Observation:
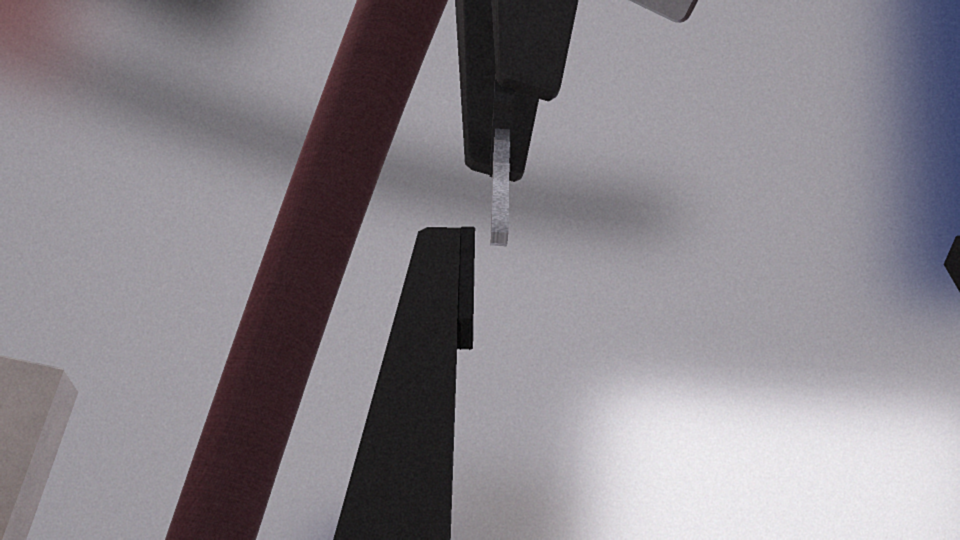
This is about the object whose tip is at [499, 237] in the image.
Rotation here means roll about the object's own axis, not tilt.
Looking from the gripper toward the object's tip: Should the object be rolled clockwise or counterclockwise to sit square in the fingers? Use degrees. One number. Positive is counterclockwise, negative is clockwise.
15
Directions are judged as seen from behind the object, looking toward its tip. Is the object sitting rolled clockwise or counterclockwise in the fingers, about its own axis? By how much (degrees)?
clockwise, 15°
